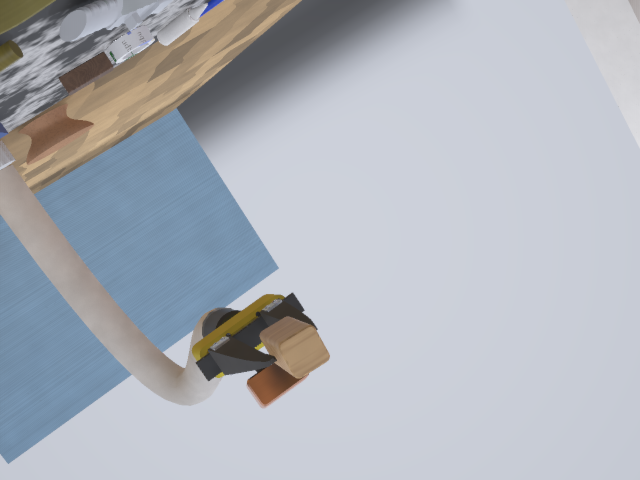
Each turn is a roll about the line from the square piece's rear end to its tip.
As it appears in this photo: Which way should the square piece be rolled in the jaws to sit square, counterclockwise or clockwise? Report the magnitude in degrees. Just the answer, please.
counterclockwise, 4 degrees
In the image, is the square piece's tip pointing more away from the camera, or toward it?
toward
